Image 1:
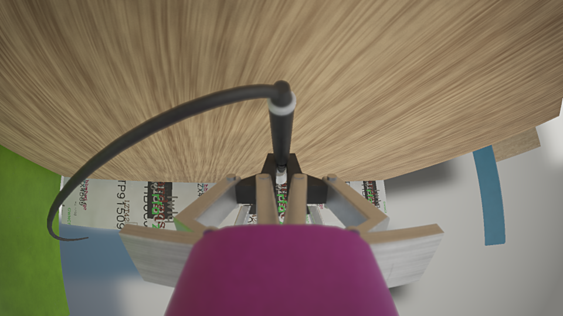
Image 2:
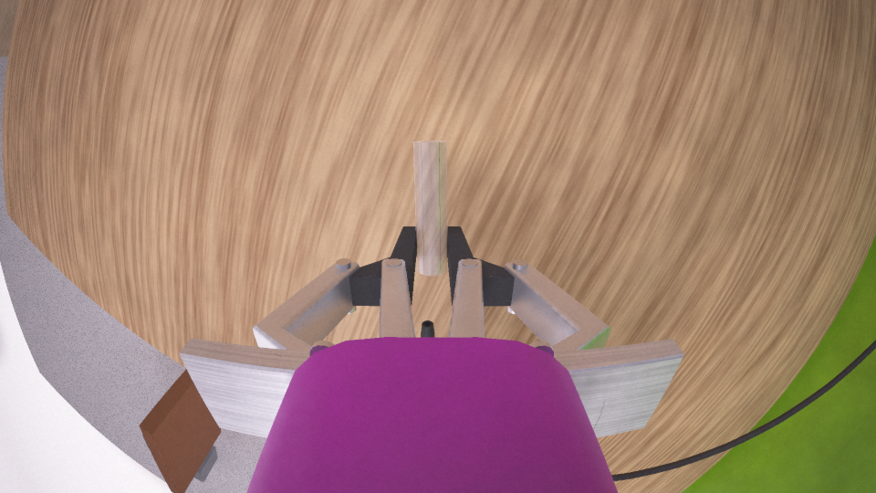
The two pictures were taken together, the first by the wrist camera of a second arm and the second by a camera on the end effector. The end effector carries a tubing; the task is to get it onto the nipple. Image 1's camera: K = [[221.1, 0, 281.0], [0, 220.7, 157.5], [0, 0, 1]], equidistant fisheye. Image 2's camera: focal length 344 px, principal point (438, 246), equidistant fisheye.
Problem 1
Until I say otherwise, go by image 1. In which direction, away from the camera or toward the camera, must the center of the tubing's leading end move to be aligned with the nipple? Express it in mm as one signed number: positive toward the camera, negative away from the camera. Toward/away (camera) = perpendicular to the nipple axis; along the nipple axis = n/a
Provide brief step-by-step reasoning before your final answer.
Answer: Image 1: leading end at (279, 169), nipple at (281, 169)
Image 2: leading end at (432, 269), nipple at (427, 323)
Let g be the gap along the axis, d the offset away from image 1's camera, and s the offset to the right in image 1
s ≈ -1.7 mm
In image 1 it looks -0.4 mm out along the axis: 0.25 g - 0.97 d - 0.02 s = -0.4
In image 2 it looks 21.1 mm out along the axis: 0.8 g + 0.6 d + 0.02 s = 21.1
Solving: g = 21.9 mm, d = 6.1 mm
Answer: 6.1

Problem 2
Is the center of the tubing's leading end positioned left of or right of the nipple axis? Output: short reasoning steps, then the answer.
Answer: Leading end at (279, 169), nipple at (281, 169)
Gap along the axis ≈ 21.9 mm
Pushed straight on, it lands at (278, 160)
Its miss has a component of 2.6 px left
Scale that way ≈ 1.47 px/mm
Offset = 2.6 / 1.47 = 1.8 mm
Answer: left

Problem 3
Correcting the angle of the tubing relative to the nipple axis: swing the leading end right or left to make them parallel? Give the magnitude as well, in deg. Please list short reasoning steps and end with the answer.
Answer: Leading end at (279, 169)
30 mm back along its center line: (280, 175)
If it were straight, that would be at (279, 177)
The difference has a component of 0.7 px right
At about 1.1 px/mm, that's 0.7 / 1.1 = 0.6 mm
Its back end leans asin(0.6 / 30) = 1° that way, so its leading end points left
Answer: 1° right

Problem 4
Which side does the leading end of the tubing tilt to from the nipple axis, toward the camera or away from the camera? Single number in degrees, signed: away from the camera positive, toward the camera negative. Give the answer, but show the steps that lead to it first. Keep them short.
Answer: Leading end at (279, 169)
30 mm back along its center line: (280, 175)
If it were straight, that would be at (279, 177)
The difference has a component of 2.0 px away from the camera
At about 1.07 px/mm, that's 2.0 / 1.07 = 1.9 mm
Its back end leans asin(1.9 / 30) = 4° that way, so its leading end points toward the camera
Answer: -4
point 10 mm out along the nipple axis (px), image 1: (281, 172)
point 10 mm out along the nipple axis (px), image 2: (427, 303)
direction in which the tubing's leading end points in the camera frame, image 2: [0.01, 0.94, 0.35]
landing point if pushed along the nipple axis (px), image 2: (432, 315)
